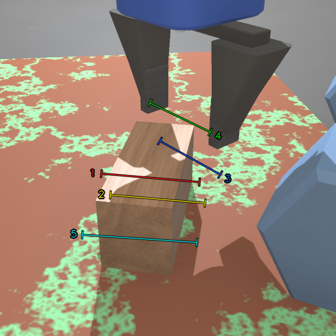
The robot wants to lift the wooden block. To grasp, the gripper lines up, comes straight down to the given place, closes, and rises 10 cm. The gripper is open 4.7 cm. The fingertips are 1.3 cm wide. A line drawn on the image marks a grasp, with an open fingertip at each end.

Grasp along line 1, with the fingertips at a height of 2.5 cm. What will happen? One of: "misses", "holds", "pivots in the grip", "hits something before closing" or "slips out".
holds
